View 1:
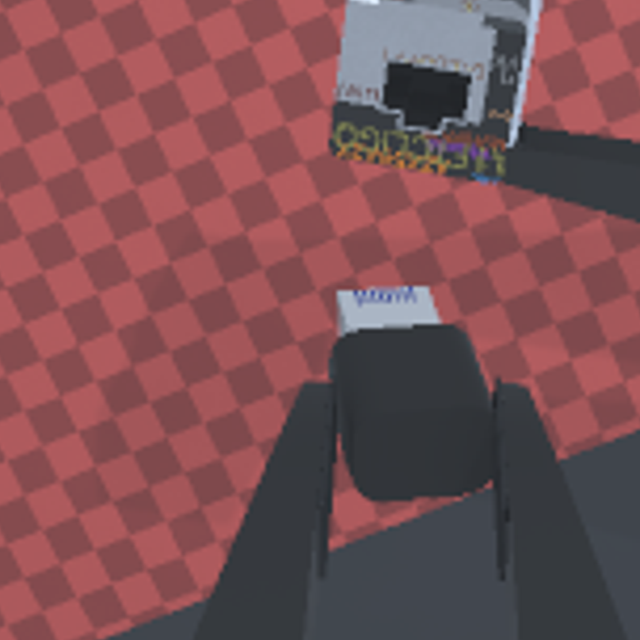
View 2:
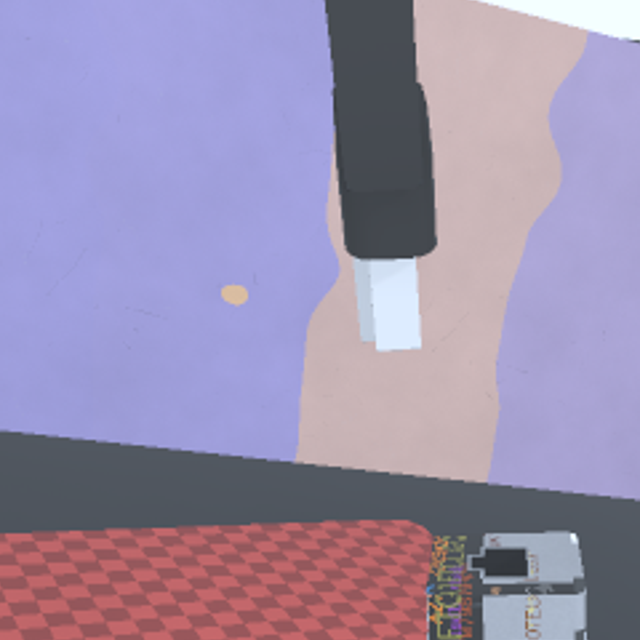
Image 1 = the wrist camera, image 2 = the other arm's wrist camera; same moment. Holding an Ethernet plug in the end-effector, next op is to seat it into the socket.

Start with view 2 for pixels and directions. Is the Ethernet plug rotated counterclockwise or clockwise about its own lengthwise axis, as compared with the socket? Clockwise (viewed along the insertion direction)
counterclockwise
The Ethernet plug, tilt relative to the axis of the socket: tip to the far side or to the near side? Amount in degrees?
far side, 15°
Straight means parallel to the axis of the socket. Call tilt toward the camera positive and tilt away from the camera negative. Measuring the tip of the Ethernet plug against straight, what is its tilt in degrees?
-15°
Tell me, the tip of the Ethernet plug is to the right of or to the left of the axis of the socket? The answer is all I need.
left
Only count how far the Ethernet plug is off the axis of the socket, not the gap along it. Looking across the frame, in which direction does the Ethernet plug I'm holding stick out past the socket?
To the left.
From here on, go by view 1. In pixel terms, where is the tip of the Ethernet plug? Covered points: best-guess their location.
(382, 309)
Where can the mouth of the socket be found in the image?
(426, 90)
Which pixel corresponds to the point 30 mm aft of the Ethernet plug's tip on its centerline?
(420, 436)
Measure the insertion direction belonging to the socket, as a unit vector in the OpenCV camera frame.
[0.08, -0.45, 0.89]
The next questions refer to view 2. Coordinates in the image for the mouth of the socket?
(505, 562)
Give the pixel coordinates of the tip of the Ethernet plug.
(396, 333)
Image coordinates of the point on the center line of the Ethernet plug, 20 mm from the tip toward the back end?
(386, 201)
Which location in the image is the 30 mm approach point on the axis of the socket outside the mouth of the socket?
(503, 385)
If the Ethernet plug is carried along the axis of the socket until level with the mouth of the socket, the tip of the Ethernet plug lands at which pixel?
(409, 563)
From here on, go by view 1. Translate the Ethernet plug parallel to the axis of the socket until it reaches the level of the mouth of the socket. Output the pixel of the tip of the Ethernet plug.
(411, 191)
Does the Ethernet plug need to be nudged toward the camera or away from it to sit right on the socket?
Toward it
